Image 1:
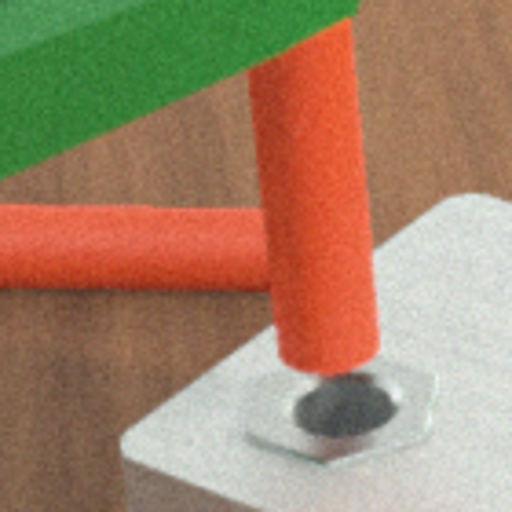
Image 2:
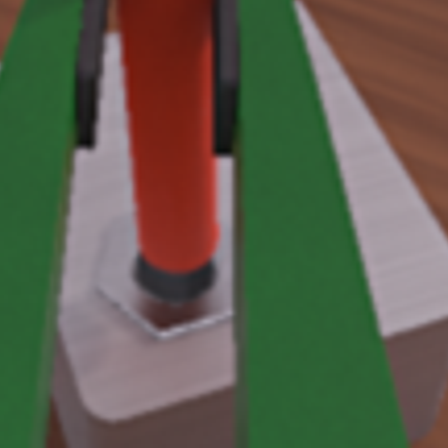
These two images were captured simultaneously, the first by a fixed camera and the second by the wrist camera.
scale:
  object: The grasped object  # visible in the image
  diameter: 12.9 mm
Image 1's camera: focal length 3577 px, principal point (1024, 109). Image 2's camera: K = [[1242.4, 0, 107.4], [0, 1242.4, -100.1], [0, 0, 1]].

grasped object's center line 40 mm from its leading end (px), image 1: (300, 67)
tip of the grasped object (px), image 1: (329, 348)
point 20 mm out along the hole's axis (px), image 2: (176, 187)
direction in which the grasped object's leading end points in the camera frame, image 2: [0.07, 0.77, 0.64]
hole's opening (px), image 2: (174, 262)
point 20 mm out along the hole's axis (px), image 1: (331, 272)

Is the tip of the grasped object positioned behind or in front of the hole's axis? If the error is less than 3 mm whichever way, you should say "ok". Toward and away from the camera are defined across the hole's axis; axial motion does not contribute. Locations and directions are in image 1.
ok
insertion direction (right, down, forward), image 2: [0.02, 0.76, 0.65]
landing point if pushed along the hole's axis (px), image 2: (176, 269)
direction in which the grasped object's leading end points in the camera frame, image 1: [0.00, 0.89, 0.46]
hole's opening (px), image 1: (342, 403)
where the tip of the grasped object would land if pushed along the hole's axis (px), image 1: (334, 408)

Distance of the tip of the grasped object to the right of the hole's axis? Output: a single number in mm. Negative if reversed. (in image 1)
-1.0
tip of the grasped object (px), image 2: (177, 236)
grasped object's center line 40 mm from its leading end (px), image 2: (168, 61)

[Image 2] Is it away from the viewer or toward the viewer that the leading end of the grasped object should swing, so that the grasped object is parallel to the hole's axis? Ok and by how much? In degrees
away, 1°
